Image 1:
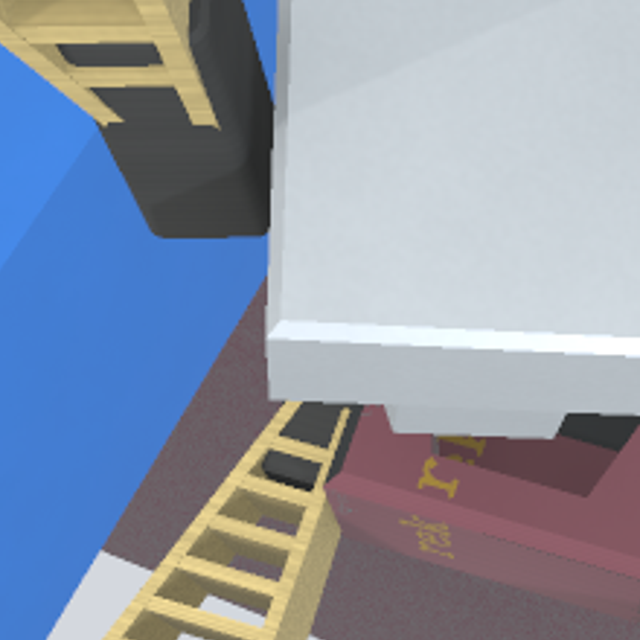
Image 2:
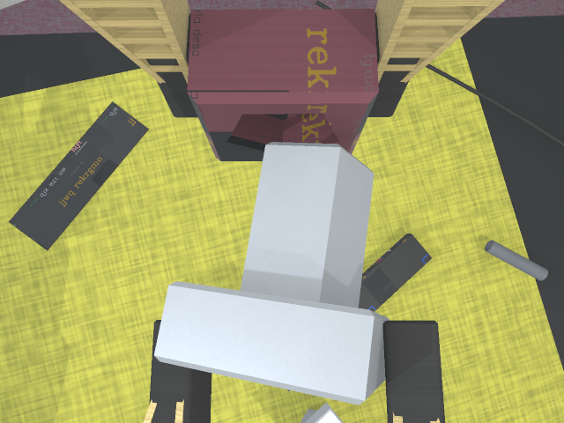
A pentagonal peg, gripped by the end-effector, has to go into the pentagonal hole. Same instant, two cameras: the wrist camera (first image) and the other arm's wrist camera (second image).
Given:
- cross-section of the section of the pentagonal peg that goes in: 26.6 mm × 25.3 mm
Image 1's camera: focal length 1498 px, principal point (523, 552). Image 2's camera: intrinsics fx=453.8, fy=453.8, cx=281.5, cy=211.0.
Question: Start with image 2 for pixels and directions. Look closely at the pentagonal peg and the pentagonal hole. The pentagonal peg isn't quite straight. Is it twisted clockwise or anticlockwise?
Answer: anticlockwise
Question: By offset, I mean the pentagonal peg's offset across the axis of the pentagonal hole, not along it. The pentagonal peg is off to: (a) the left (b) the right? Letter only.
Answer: b
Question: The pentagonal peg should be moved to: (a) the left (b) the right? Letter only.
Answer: a
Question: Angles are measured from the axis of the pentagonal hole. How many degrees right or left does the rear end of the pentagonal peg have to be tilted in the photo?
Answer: 9° right.
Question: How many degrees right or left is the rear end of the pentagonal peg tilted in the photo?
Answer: 9° left.
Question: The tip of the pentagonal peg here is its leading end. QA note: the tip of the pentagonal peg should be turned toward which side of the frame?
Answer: Left
